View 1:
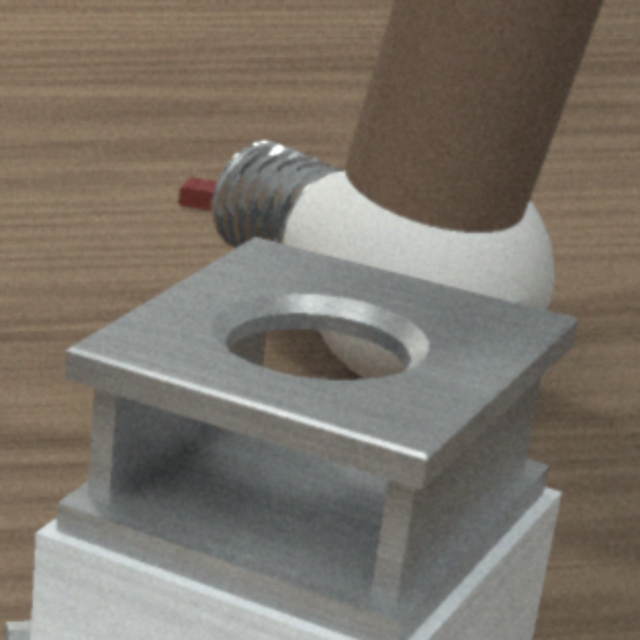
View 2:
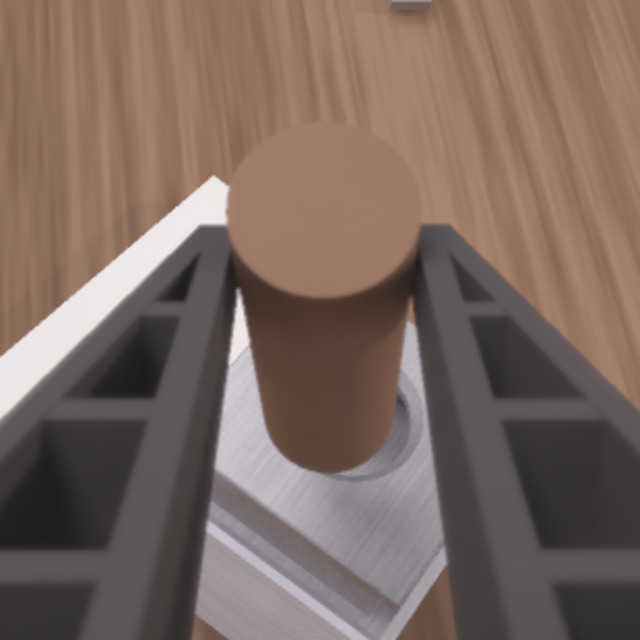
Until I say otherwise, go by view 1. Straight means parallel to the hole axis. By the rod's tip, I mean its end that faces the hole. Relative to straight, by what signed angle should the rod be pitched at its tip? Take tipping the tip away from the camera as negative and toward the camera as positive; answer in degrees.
+5.3°
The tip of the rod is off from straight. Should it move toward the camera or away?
toward
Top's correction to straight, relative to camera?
5.3° away from the camera.
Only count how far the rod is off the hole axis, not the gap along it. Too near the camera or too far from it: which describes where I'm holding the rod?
Too near the camera.
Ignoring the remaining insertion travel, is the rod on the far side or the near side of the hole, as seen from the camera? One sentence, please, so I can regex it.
It is on the near side.
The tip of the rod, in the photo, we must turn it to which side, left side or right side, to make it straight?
right
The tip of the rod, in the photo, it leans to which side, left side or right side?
left
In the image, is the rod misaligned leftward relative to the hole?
No
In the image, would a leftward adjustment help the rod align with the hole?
Yes
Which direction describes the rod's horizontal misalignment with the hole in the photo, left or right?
Right
